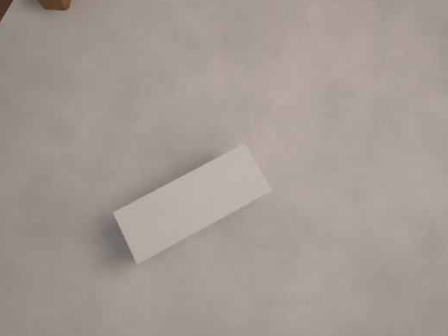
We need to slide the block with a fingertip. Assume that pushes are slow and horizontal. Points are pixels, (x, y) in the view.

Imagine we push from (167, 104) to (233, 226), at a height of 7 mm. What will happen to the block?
It slides, and turns clockwise by about 55° (seen from above).
